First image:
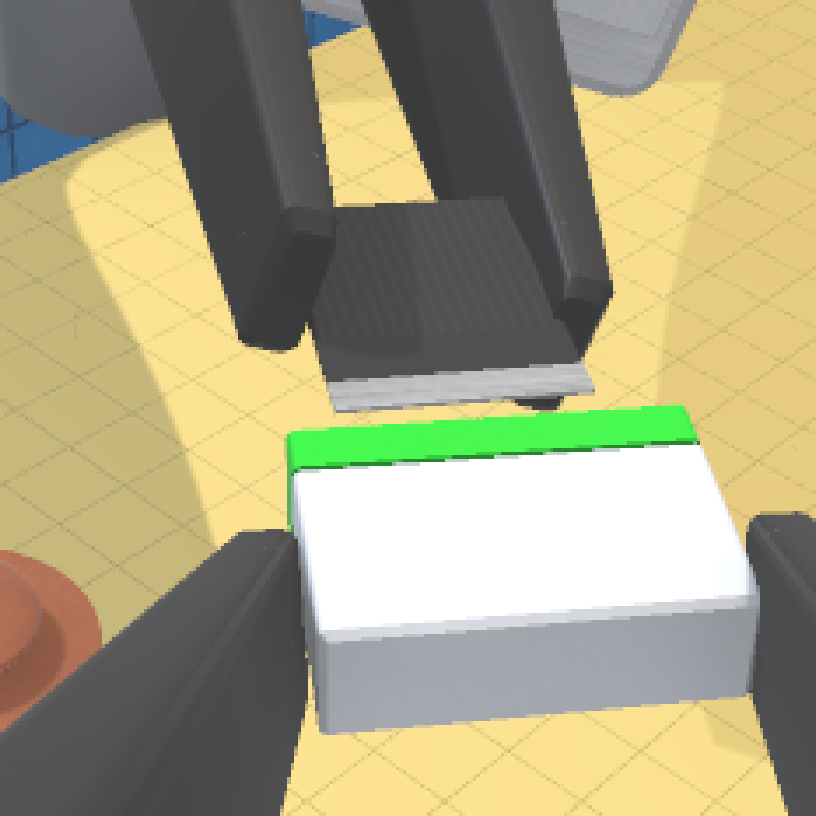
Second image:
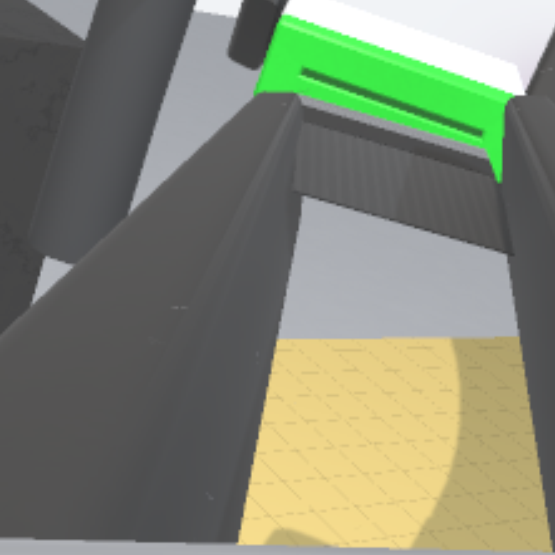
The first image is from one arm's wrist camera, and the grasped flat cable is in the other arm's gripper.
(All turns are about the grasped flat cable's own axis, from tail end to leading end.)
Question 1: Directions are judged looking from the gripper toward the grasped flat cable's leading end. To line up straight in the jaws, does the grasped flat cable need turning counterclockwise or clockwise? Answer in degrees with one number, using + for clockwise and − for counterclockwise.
-17

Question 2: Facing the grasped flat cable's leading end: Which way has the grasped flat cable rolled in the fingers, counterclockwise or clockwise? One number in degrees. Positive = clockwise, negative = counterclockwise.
-17

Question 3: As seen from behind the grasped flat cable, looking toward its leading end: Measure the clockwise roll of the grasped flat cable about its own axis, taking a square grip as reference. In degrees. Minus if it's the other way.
17

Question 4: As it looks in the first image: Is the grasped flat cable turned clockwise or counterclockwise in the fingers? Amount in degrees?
Counterclockwise, 17 degrees
